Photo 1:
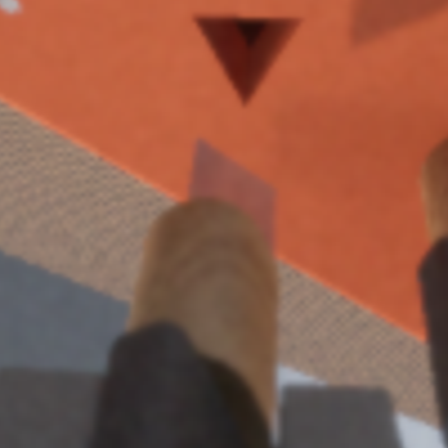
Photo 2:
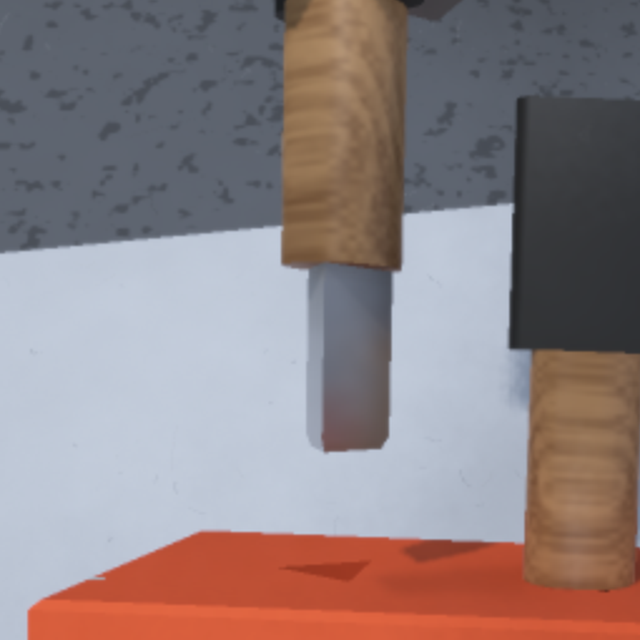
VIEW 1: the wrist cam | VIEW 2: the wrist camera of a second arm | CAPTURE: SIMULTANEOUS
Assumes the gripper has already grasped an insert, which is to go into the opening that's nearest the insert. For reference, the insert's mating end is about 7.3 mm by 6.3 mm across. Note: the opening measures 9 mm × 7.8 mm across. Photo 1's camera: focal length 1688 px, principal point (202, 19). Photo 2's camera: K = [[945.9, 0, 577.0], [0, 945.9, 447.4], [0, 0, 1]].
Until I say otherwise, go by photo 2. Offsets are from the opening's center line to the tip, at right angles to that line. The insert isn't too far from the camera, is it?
No, it isn't.
